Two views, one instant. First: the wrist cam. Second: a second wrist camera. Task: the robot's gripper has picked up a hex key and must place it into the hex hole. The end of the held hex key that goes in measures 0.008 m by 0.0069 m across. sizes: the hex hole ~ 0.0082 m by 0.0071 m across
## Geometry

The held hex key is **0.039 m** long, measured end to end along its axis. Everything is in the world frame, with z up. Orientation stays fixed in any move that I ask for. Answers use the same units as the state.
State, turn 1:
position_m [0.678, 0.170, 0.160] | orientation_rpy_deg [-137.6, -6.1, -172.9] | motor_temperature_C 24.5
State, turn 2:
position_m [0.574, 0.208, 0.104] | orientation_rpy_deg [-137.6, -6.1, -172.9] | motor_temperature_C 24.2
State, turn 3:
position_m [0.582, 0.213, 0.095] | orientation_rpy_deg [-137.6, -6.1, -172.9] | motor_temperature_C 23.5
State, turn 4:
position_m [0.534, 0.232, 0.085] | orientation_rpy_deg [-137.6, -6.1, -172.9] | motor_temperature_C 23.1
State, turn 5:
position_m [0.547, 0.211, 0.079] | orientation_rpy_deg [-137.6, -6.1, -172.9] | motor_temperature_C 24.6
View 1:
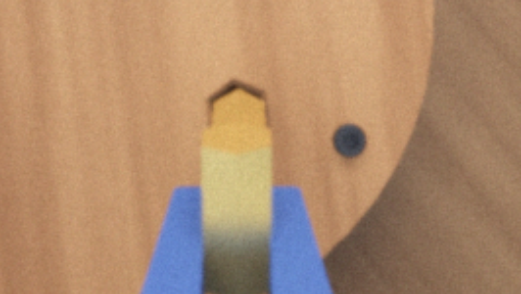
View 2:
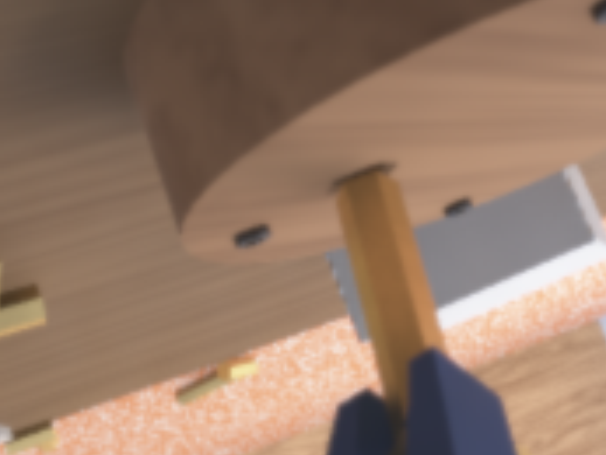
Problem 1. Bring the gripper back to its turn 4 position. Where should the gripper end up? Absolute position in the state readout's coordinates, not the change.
[0.534, 0.232, 0.085]
